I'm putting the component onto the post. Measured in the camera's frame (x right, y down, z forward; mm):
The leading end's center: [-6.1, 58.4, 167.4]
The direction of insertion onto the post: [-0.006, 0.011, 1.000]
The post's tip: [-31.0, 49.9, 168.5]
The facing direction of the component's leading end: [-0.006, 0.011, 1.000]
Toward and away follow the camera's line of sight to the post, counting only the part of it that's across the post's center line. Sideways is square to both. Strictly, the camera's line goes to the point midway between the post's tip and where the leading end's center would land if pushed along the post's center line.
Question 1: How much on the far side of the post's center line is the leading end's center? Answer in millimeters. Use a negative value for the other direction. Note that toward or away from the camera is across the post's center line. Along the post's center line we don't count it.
0

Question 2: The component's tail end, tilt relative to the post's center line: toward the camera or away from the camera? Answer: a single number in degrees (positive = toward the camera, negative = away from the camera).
0.0

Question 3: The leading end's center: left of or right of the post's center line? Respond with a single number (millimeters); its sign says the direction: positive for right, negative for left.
26
